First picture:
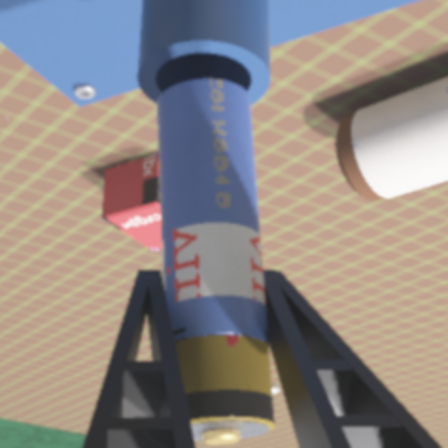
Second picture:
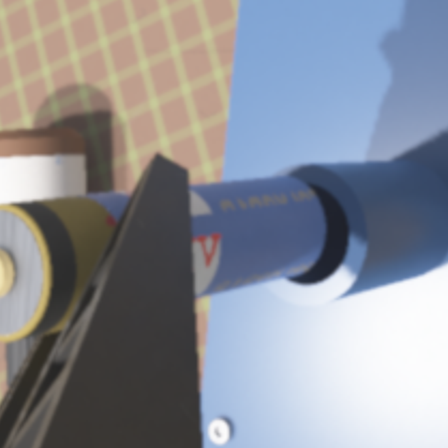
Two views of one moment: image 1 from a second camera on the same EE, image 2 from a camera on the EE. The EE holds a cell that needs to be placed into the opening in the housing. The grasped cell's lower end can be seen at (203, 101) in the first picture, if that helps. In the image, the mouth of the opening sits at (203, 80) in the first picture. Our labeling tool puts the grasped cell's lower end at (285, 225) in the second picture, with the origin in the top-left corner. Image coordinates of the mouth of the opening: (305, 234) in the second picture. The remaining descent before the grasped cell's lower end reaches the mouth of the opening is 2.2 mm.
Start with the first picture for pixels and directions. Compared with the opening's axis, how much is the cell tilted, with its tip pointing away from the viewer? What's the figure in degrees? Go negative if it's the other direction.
-3
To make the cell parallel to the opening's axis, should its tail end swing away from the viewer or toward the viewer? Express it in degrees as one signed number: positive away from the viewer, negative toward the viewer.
-3
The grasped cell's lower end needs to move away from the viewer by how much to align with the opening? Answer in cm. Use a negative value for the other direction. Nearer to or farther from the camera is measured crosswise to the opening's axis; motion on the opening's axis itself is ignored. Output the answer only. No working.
-0.23
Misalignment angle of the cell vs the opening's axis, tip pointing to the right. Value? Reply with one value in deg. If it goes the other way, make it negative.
-4
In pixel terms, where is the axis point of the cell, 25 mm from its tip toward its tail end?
(211, 254)
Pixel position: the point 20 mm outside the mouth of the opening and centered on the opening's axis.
(200, 198)
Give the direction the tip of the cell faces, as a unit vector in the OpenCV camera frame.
[-0.03, -0.91, 0.41]
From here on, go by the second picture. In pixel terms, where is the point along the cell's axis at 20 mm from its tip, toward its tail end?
(192, 241)
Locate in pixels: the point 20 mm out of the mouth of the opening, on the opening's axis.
(224, 246)
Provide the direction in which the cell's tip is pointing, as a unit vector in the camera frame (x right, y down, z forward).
[0.50, 0.05, 0.86]
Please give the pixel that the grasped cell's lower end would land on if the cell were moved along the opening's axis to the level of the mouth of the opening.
(293, 224)
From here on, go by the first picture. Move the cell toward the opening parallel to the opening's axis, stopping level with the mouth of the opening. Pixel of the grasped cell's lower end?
(203, 89)
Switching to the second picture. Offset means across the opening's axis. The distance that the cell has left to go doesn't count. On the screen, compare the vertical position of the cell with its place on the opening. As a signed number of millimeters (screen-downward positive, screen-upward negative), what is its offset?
-1.6 mm
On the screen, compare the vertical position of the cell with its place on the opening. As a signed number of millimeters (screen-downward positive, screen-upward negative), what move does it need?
+1.6 mm
